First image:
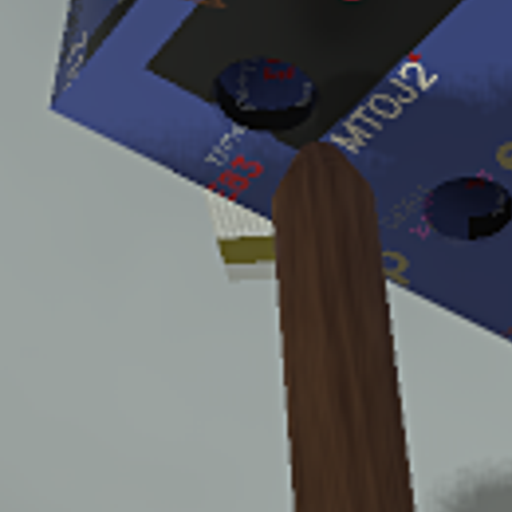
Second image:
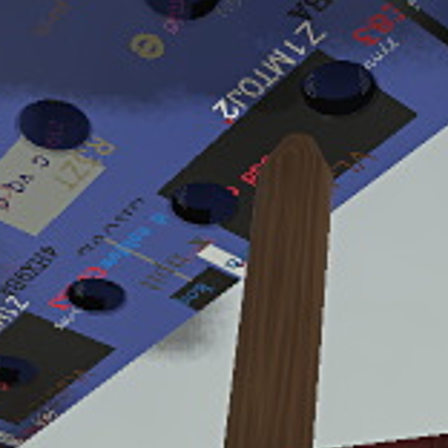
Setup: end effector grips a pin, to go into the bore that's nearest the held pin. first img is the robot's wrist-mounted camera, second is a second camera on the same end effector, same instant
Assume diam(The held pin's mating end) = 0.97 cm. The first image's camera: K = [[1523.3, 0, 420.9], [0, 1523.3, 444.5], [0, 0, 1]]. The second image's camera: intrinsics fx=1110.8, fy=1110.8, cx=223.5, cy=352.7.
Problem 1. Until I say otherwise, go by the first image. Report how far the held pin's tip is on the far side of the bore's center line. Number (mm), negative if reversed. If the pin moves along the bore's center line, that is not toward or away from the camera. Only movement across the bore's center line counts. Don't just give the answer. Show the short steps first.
The first image: leading end at (318, 159), bore at (265, 100)
The second image: leading end at (298, 145), bore at (338, 91)
Let g be the gap along the axis, d the offset away from the first image's camera, and s the offset to the right in the first image
s ≈ 5.5 mm
In the first image it looks 4.9 mm out along the axis: 0.69 g + 0.72 d - 0.02 s = 4.9
In the second image it looks 6.2 mm out along the axis: 0.69 g - 0.7 d - 0.19 s = 6.2
Solving: g = 8.9 mm, d = -1.6 mm
=> -1.6

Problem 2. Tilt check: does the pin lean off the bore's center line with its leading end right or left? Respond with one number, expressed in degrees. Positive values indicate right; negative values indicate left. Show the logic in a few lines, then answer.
Leading end at (318, 159)
30 mm back along its center line: (344, 414)
If it were straight, that would be at (305, 419)
The difference has a component of 38.5 px right
At about 11.93 px/mm, that's 38.5 / 11.93 = 3.2 mm
Its tail end leans asin(3.2 / 30) = 6° that way, so its leading end points left
=> -6

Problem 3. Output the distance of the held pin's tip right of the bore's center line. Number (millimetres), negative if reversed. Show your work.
Leading end at (318, 159), bore at (265, 100)
Gap along the axis ≈ 8.9 mm
Pushed straight in, it lands at (322, 92)
Its miss has a component of 56.4 px right
Scale that way ≈ 10.21 px/mm
Offset = 56.4 / 10.21 = 5.5 mm
=> +5.5

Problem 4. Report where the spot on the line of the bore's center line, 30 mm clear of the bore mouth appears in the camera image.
(246, 342)

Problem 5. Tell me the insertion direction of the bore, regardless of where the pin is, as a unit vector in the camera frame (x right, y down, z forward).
[0.00, -0.83, 0.55]

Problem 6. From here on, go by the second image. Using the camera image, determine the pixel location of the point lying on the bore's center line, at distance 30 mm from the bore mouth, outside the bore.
(353, 269)

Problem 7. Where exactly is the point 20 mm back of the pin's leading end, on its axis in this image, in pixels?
(286, 267)

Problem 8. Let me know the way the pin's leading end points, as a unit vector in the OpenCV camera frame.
[0.11, -0.84, 0.54]

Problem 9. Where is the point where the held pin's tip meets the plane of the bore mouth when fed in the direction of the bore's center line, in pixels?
(296, 97)
